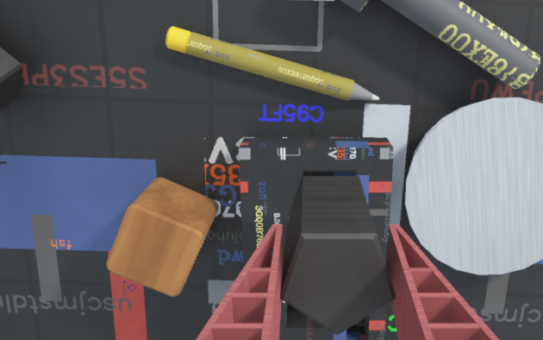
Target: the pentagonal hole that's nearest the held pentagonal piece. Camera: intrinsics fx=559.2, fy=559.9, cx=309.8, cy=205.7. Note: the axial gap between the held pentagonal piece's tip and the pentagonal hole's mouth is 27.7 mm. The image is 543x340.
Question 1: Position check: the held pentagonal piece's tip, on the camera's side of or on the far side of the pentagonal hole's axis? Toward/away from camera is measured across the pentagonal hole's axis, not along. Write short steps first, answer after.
Tip at (330, 211), pentagonal hole at (328, 204)
Gap along the axis ≈ 27.7 mm
Pushed straight in, it lands at (328, 190)
Its miss has a component of 14.1 px towards the camera
Scale that way ≈ 2.12 px/mm
Offset = 14.1 / 2.12 = 6.7 mm
Final answer: Camera's side

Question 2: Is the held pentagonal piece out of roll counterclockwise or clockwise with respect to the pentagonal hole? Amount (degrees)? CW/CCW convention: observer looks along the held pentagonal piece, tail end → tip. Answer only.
0°
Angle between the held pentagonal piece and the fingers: 8°
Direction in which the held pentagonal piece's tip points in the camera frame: [0.00, -0.32, 0.95]
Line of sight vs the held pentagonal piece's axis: 19°
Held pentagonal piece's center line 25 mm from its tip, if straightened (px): (333, 234)
